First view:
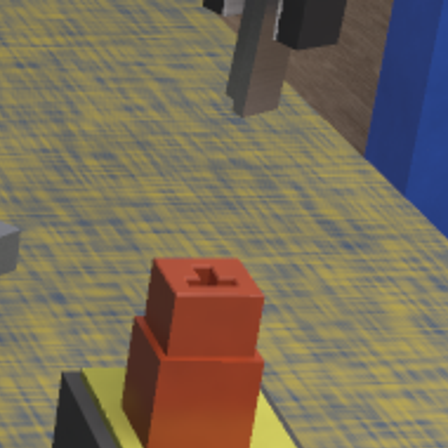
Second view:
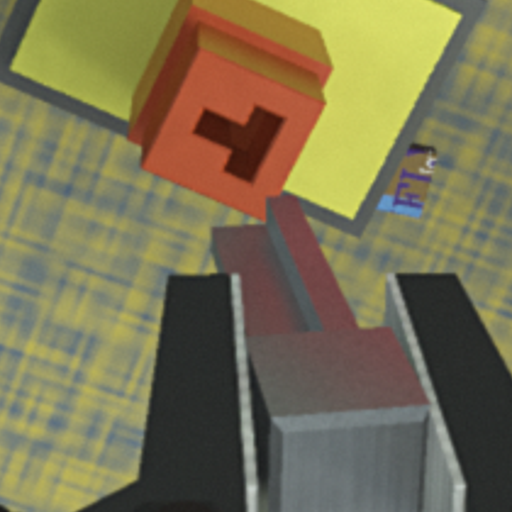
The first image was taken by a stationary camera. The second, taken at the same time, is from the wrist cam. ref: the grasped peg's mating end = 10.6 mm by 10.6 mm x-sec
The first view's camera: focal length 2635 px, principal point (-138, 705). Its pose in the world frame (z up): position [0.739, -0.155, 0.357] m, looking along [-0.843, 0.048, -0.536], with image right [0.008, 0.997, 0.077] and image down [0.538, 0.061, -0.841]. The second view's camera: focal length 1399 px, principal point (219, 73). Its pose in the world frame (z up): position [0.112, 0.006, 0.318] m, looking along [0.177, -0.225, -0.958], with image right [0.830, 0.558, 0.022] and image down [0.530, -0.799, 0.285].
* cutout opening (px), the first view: (208, 275)
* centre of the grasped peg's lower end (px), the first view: (245, 103)
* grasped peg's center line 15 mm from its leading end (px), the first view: (258, 43)
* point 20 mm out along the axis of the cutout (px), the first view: (221, 196)
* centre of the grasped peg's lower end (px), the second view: (252, 235)
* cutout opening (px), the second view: (232, 136)
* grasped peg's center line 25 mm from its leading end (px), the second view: (293, 339)
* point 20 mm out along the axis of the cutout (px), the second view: (237, 183)
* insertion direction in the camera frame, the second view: [-0.02, -0.29, 0.96]
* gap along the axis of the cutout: 42.7 mm
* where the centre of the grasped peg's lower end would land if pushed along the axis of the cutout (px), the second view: (239, 125)
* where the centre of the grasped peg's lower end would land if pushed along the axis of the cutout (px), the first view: (217, 276)

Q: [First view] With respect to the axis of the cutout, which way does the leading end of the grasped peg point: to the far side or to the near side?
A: far side

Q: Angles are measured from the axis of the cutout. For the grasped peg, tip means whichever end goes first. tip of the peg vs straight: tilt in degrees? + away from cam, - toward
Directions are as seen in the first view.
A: +8°

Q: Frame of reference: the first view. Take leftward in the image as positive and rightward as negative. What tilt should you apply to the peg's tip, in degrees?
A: -3°

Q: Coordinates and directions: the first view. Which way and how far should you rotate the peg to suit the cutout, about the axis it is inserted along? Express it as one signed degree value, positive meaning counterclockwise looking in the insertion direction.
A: -25°
